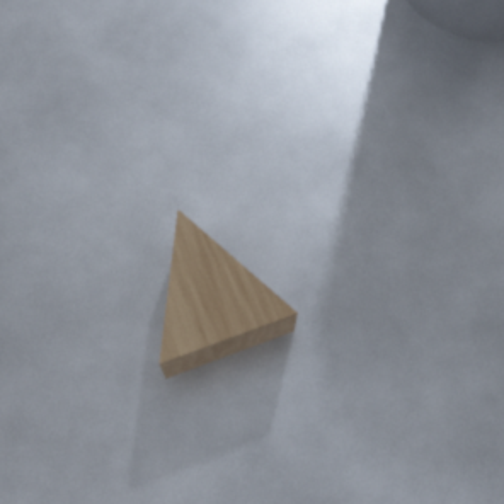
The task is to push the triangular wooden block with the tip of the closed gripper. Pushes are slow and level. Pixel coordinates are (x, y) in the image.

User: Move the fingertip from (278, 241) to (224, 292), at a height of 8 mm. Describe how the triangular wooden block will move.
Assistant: It slides along with almost no turn.
